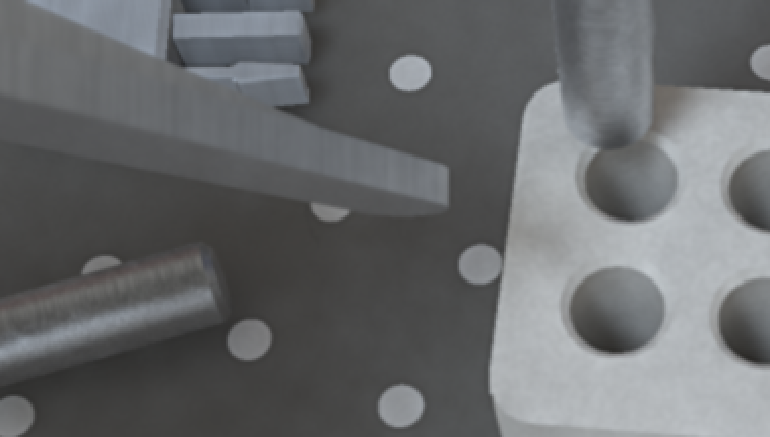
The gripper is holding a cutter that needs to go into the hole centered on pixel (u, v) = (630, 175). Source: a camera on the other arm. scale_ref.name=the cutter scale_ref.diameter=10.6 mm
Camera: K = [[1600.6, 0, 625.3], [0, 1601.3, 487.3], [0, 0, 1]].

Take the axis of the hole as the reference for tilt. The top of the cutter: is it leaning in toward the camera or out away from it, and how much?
In toward the camera, 3 degrees

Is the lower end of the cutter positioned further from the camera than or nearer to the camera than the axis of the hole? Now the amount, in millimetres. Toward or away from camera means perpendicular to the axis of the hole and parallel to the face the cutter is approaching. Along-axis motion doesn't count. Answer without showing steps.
6.2 mm further

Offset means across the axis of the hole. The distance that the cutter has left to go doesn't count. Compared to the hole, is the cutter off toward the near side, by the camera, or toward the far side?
Toward the far side, 6.2 mm.

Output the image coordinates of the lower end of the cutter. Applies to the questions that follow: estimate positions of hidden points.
(608, 113)

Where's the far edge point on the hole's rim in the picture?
(629, 134)

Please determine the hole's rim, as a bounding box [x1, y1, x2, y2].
[583, 134, 677, 216]

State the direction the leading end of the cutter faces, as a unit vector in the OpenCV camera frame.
[0.01, 0.29, 0.96]

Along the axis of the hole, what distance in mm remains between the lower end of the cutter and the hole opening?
3.5 mm

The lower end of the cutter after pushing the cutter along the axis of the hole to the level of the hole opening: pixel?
(609, 129)
